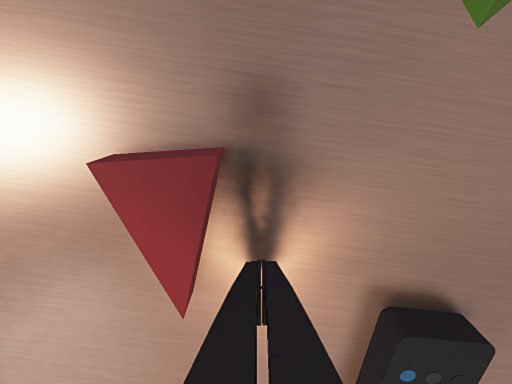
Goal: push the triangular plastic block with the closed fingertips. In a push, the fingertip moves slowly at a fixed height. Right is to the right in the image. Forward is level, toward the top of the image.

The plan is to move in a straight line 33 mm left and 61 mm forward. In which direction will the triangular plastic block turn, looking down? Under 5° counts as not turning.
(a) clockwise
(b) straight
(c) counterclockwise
c

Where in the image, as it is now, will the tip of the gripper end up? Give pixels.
(169, 128)

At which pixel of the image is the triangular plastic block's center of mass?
(171, 211)

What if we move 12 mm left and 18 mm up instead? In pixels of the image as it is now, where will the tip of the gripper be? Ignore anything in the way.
(227, 308)
